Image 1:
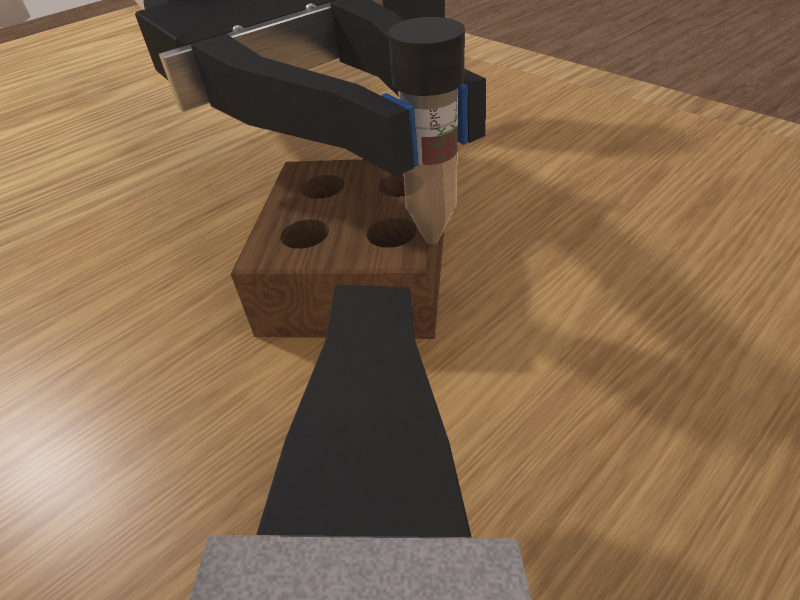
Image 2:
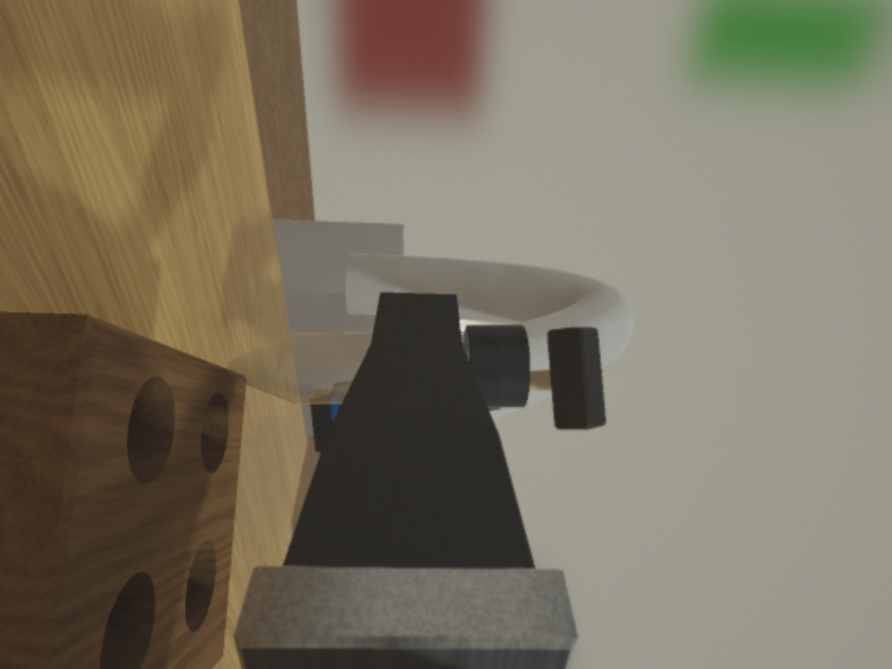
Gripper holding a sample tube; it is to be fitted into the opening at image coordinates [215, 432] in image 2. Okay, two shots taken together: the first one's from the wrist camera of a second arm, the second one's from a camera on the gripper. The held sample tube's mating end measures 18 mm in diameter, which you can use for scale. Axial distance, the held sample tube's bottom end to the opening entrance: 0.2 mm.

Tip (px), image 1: (432, 240)
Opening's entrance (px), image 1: (391, 232)
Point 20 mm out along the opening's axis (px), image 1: (385, 187)
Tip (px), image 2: (230, 369)
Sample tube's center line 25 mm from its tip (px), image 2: (329, 368)
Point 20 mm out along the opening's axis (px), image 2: (300, 434)
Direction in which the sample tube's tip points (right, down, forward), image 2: [-1.00, 0.01, -0.06]
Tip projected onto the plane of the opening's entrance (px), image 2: (229, 368)
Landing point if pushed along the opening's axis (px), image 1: (432, 241)
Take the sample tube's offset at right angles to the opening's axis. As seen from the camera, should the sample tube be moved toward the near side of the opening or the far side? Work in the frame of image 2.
near
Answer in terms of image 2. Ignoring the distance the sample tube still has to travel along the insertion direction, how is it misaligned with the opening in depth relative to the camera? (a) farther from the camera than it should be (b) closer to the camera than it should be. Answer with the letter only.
a
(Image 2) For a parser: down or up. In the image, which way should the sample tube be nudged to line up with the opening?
down
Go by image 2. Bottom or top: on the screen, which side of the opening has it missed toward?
top
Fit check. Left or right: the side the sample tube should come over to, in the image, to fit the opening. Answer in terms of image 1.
Left
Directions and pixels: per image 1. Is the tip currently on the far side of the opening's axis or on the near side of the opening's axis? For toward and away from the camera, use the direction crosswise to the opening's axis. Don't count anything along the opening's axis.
Near side
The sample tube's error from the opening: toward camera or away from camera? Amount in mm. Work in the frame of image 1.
Toward camera, 8.3 mm.
